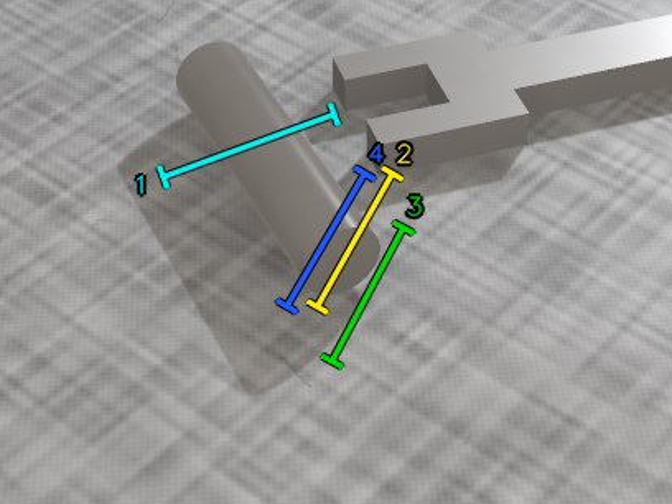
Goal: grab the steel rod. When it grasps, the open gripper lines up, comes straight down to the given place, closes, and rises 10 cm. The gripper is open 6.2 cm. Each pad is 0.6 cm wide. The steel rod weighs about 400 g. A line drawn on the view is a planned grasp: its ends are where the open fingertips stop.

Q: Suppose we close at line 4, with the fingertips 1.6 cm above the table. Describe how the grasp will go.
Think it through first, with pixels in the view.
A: Open fingertips: [286, 306] and [364, 173]
Way in: clear.
The fingers overlap it by 0.9 cm from their tips.
They meet a corner or a slope.
That's too steep for friction to hold.
Answer: It slips out as the fingers close.
